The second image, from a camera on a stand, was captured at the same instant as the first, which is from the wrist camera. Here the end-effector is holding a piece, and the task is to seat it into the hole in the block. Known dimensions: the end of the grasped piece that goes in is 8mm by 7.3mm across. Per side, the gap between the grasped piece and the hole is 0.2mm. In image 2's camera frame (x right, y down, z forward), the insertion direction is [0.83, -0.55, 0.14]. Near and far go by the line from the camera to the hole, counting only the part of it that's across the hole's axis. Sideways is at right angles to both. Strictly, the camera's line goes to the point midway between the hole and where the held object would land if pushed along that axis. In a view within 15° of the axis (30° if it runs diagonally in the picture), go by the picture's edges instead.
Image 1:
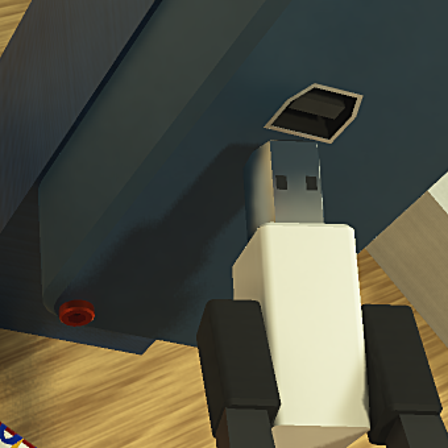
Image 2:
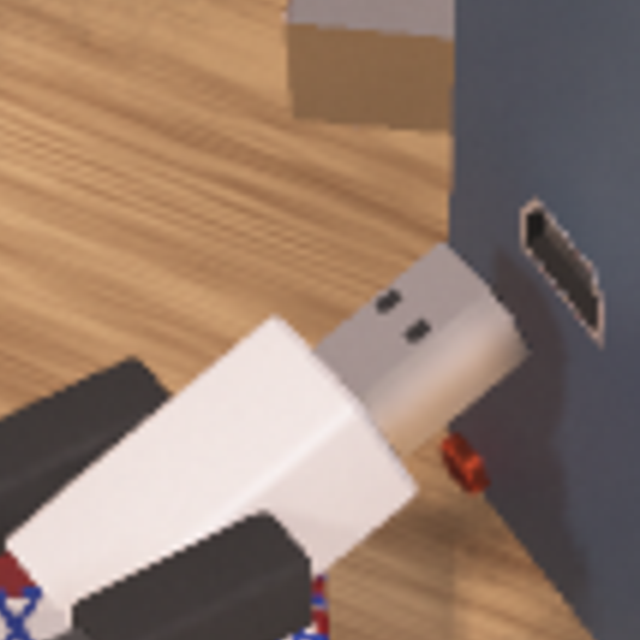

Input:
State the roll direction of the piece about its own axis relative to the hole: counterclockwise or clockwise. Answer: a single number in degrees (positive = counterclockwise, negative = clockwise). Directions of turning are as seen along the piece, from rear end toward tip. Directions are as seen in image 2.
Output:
16
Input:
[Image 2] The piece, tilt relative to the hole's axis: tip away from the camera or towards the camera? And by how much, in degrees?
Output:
9 degrees towards
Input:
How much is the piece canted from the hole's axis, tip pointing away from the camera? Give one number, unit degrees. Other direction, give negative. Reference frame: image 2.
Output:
-9
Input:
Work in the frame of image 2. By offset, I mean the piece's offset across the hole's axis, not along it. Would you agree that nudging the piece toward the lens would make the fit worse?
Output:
No
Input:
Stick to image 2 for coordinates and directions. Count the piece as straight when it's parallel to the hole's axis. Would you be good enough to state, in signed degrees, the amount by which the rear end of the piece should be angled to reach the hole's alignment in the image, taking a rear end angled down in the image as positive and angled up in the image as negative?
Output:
-7°
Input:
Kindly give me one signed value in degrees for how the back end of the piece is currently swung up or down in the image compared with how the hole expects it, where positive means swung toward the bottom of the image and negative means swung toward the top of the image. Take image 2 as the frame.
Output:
+7°
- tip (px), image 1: (283,153)
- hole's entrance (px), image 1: (317,112)
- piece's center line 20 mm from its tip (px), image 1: (295,308)
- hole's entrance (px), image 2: (562,265)
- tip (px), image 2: (484,290)
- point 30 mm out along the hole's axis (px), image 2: (191,500)
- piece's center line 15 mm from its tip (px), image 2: (315,430)
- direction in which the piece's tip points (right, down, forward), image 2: [0.77, -0.64, -0.04]
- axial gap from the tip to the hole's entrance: 4 mm
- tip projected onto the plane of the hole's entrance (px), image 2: (535,258)
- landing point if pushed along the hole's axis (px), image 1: (279,126)
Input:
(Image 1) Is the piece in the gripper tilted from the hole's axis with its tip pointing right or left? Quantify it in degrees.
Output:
4 degrees right
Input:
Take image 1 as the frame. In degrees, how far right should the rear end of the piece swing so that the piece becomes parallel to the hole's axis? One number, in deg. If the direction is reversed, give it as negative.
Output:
4
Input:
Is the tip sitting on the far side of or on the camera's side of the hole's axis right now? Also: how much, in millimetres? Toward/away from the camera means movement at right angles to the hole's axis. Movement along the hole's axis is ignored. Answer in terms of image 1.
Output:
1 mm to the far side
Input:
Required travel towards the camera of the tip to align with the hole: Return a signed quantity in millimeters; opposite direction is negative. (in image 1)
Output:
1
